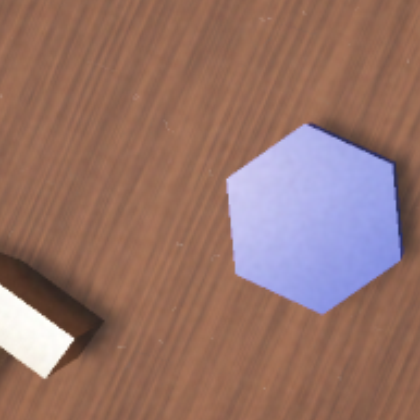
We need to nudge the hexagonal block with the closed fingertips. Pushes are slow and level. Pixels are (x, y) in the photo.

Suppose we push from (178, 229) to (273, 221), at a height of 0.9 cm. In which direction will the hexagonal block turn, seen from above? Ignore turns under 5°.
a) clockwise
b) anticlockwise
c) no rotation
c
